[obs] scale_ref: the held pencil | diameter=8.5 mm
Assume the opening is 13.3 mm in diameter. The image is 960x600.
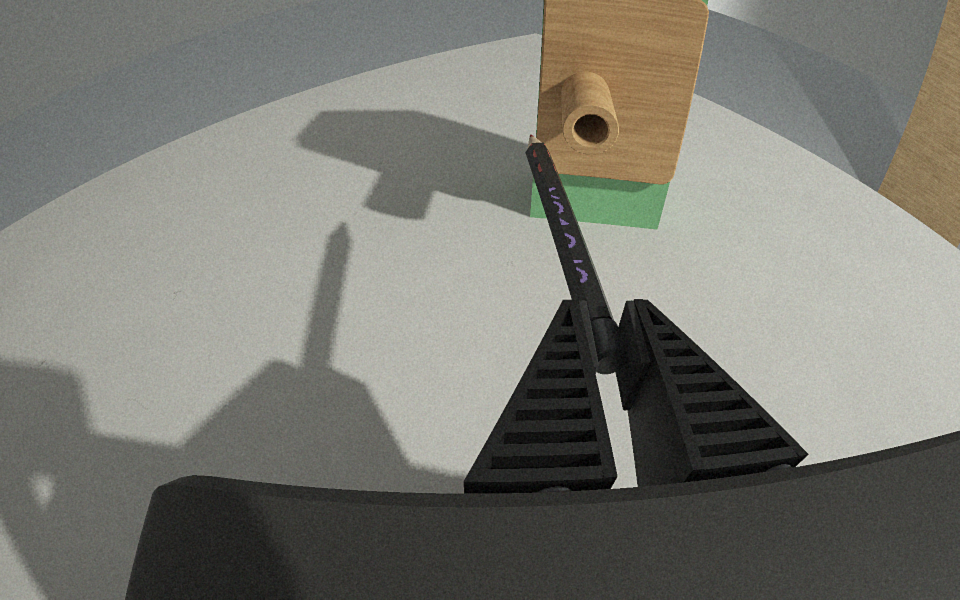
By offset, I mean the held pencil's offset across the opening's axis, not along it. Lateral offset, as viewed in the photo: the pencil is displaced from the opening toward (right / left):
Left

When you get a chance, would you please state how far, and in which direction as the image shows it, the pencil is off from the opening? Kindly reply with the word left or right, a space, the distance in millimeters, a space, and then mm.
left 22.6 mm

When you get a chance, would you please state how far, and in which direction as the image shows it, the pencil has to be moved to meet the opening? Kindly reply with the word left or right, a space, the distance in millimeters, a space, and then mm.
right 22.6 mm

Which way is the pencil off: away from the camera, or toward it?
toward

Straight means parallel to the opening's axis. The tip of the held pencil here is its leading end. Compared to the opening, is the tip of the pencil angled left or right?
Left.
